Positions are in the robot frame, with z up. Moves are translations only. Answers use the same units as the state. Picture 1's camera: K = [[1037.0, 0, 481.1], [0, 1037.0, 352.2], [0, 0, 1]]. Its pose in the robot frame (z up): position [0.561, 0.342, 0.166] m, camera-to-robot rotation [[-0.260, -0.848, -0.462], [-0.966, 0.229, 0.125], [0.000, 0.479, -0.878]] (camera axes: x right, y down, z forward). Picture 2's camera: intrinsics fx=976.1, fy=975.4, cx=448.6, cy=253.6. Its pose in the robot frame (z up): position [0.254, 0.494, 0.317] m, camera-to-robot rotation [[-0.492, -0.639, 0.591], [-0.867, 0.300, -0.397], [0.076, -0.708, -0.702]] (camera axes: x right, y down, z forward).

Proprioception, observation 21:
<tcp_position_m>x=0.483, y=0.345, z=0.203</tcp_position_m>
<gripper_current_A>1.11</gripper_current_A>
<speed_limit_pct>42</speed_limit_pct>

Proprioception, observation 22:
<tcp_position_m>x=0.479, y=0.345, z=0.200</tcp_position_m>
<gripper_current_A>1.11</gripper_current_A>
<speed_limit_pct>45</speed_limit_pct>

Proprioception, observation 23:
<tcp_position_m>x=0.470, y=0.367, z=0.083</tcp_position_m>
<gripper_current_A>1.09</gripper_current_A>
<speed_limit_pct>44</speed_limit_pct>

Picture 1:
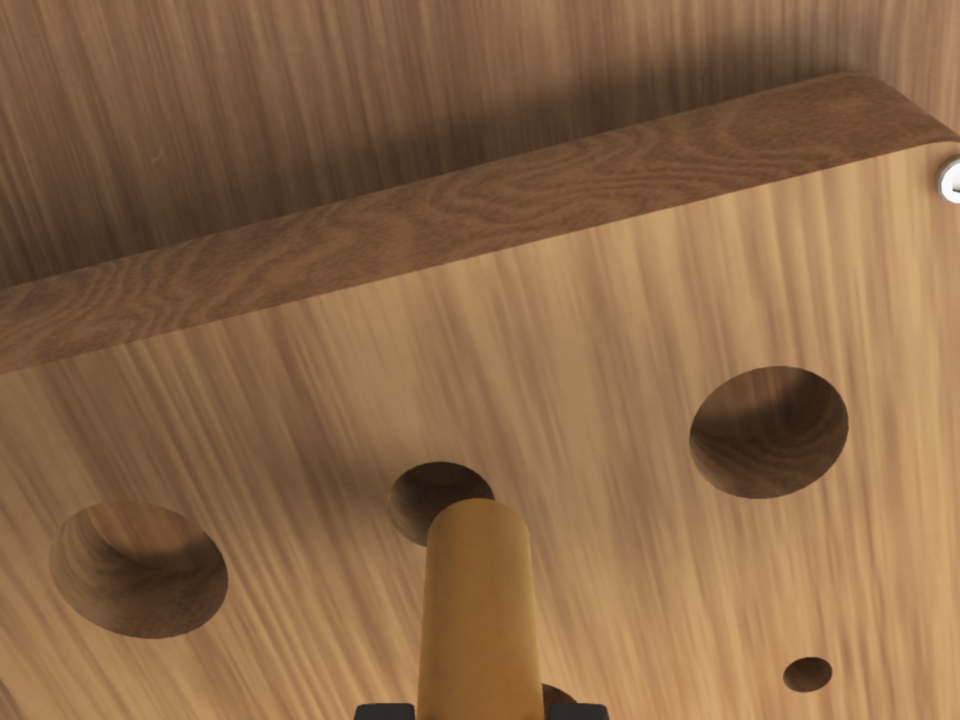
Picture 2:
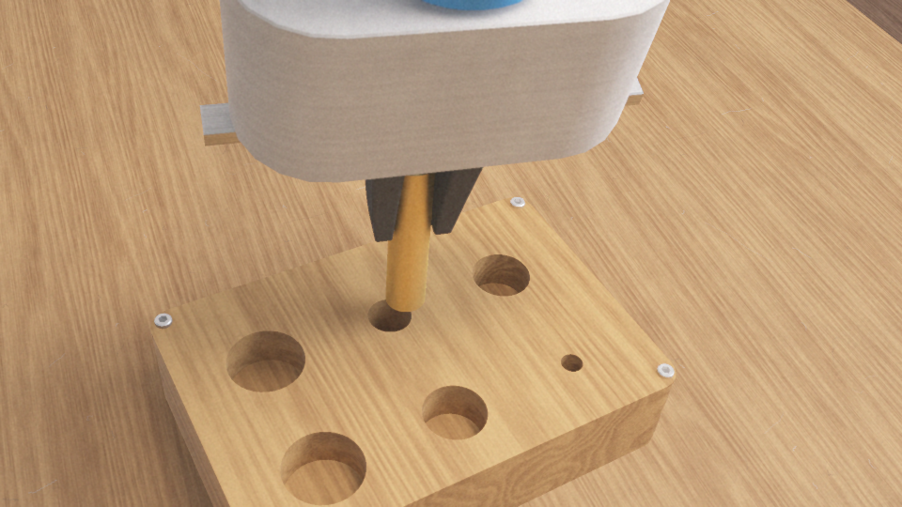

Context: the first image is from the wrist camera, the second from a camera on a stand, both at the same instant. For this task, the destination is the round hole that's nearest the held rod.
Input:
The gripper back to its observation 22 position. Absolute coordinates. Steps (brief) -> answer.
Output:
Now at x=0.470, y=0.367, z=0.083
Move by x=0.009, y=-0.022, z=0.117
x: 0.470 + 0.009 = 0.479
y: 0.367 - 0.022 = 0.345
z: 0.083 + 0.117 = 0.200
So: x=0.479, y=0.345, z=0.200
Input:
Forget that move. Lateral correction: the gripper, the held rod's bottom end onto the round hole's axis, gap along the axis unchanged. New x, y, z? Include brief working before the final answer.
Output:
Now at x=0.470, y=0.367, z=0.083
Move by x=0.001, y=0.006, z=0.000
x: 0.470 + 0.001 = 0.471
y: 0.367 + 0.006 = 0.373
z: 0.083 + 0.000 = 0.083
So: x=0.471, y=0.373, z=0.083
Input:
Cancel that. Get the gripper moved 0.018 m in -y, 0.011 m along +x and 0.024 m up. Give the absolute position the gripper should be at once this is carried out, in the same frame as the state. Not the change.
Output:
x=0.481, y=0.349, z=0.107
